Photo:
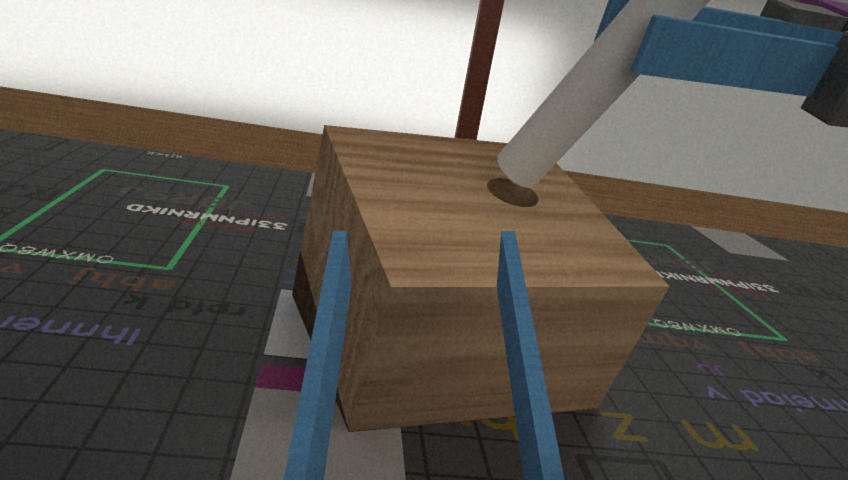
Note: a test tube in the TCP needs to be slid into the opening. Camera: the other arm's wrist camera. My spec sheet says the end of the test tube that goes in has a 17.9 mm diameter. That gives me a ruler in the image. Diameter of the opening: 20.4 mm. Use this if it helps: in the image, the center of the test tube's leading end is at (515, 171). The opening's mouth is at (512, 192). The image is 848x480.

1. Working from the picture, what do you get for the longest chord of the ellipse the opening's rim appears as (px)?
54 px
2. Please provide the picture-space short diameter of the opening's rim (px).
23 px
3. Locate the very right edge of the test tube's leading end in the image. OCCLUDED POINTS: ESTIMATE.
(532, 183)
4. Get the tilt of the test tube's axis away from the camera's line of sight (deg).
62°
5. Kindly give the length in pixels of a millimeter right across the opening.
2.7
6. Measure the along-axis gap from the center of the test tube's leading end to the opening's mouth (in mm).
8.5 mm
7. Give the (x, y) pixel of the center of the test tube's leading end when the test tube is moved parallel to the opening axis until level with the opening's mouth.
(508, 190)
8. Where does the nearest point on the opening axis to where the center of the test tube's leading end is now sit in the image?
(520, 172)
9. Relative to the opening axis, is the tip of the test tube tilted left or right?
left
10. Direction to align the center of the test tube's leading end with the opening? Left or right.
right
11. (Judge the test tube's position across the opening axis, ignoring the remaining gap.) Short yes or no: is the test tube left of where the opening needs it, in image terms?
Yes
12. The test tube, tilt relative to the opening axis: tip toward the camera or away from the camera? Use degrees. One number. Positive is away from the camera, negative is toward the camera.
6
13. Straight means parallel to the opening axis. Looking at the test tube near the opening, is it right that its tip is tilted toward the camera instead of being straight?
No
